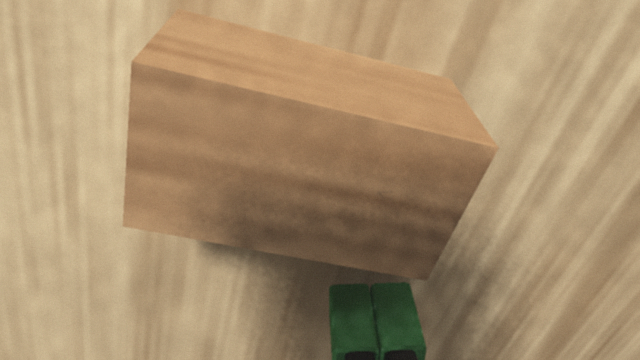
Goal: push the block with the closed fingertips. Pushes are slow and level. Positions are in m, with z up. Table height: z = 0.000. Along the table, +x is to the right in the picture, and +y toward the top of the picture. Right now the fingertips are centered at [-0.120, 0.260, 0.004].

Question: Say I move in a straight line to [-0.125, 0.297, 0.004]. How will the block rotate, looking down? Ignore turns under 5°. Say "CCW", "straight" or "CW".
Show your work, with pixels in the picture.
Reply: The push goes from [368, 297] to [351, 112].
In the picture, it goes mostly up.
The center of mass is at [303, 145]. Projected to the push's height, it's at [303, 125].
The push's line passes right of the center of mass.
Pushing up, right of the center of mass, turns it counterclockwise.
Answer: CCW
